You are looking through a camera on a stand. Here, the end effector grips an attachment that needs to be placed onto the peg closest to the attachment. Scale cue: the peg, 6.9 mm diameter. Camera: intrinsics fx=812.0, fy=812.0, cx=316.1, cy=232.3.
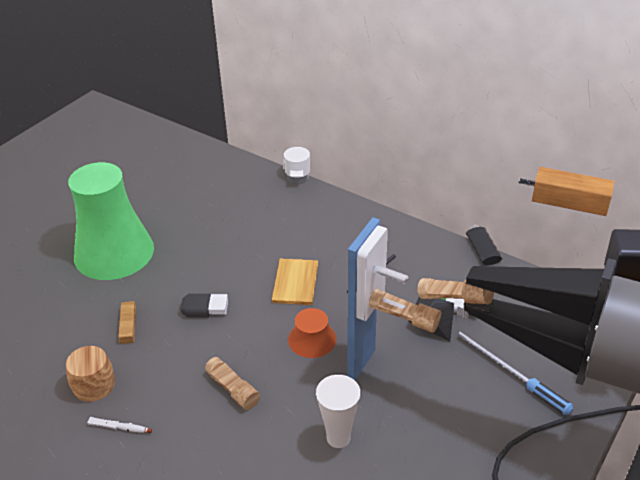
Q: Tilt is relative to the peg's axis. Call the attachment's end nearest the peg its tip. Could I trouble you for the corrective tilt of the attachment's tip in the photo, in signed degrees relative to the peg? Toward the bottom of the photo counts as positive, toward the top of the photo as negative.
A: -15°
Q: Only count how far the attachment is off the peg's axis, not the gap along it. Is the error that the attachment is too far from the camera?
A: Yes
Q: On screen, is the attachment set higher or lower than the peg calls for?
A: lower
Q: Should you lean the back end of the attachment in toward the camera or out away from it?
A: away
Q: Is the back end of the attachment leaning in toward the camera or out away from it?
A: toward
